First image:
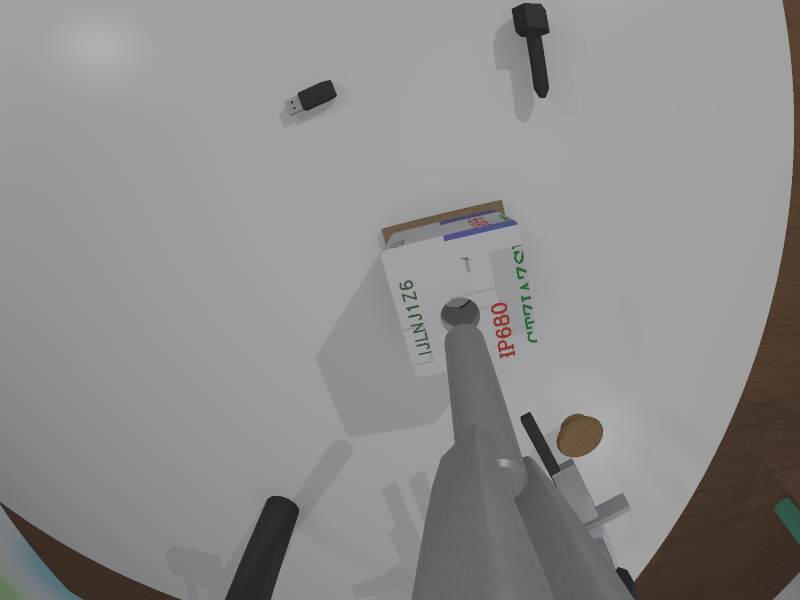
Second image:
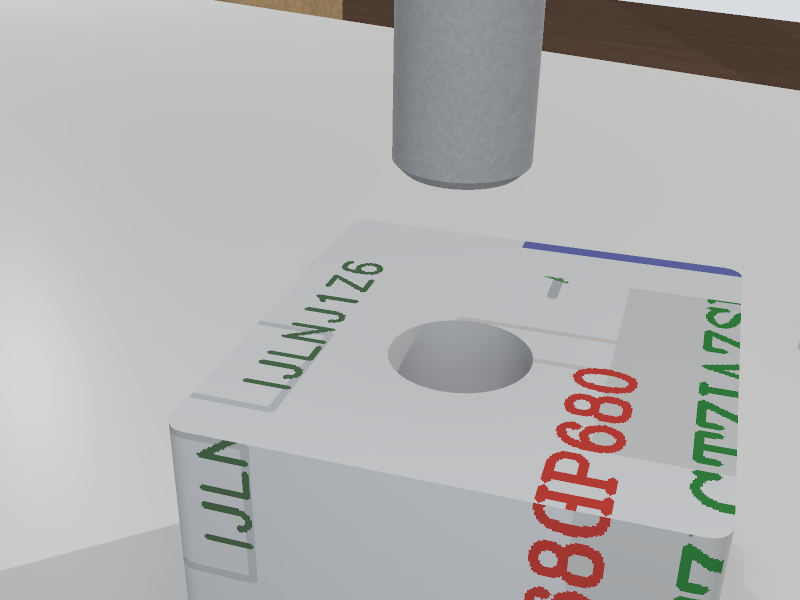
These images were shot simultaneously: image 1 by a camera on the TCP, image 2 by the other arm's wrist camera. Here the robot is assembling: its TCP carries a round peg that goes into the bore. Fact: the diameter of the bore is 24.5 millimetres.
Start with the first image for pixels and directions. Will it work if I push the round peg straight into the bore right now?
Yes. It's lined up and straight, so guide it straight in.
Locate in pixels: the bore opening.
(460, 316)
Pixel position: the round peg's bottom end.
(464, 341)
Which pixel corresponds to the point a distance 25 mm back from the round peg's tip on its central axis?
(469, 363)
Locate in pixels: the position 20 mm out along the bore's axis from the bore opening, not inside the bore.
(463, 329)
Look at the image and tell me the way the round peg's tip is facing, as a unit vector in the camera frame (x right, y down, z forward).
[0.04, -0.34, 0.94]
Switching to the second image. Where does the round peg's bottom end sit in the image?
(461, 168)
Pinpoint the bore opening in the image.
(460, 354)
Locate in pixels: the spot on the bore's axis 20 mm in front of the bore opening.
(465, 246)
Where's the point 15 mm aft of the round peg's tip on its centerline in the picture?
(466, 71)
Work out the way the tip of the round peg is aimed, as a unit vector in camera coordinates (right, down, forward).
[-0.02, 0.89, 0.46]
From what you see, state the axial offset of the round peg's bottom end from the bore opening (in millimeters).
33
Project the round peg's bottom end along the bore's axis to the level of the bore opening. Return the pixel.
(453, 356)
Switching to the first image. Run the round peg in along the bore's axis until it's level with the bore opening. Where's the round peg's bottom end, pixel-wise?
(459, 318)
